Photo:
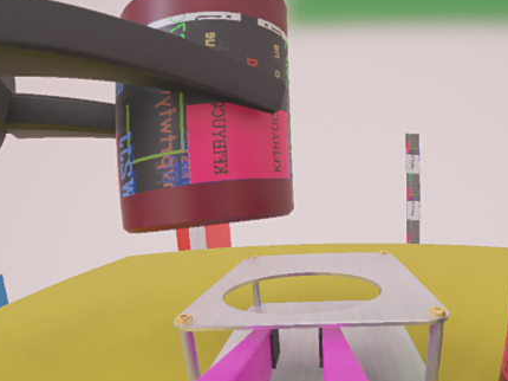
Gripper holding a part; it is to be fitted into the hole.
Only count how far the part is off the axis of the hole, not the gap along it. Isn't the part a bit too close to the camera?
Yes

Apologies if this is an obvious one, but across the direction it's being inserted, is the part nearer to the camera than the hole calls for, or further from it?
nearer

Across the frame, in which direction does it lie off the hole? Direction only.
left

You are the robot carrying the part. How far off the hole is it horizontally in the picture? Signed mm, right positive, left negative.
-35.2 mm
